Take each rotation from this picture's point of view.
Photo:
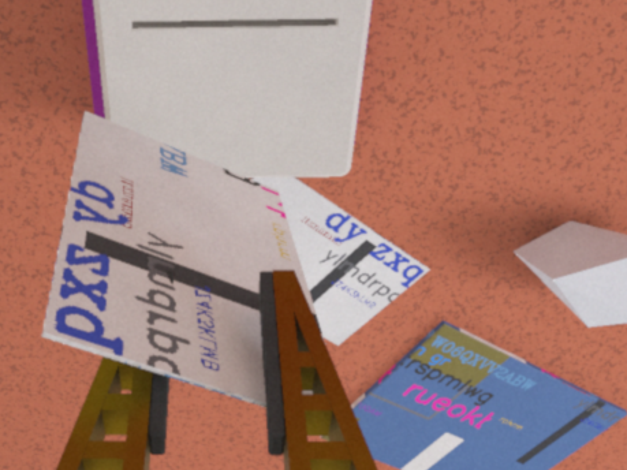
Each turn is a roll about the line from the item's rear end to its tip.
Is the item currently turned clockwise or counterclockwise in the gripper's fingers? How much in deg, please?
Clockwise, 26.3 deg
